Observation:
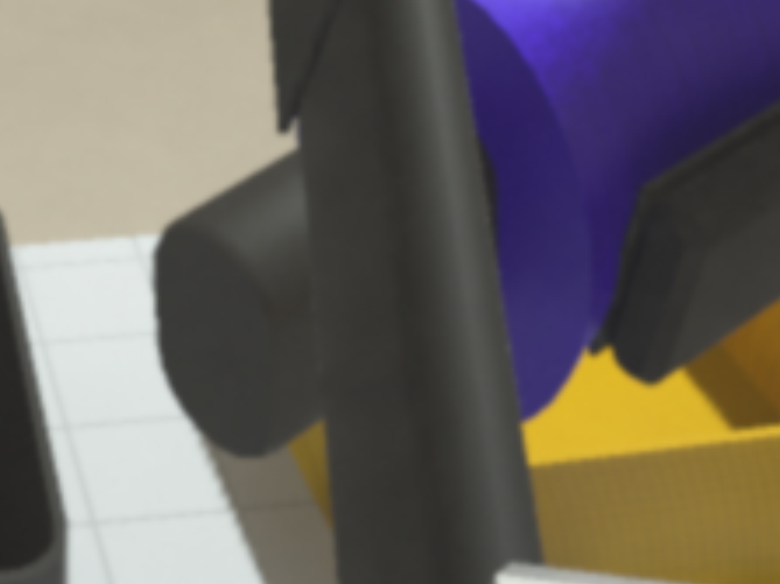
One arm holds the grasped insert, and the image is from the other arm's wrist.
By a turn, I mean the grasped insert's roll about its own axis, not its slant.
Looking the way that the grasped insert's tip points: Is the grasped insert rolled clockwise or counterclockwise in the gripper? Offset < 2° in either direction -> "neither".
Clockwise
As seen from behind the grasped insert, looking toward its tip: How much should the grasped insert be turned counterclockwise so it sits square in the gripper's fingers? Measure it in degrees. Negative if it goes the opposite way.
15
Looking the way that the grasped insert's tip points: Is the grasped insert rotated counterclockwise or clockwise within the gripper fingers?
Clockwise
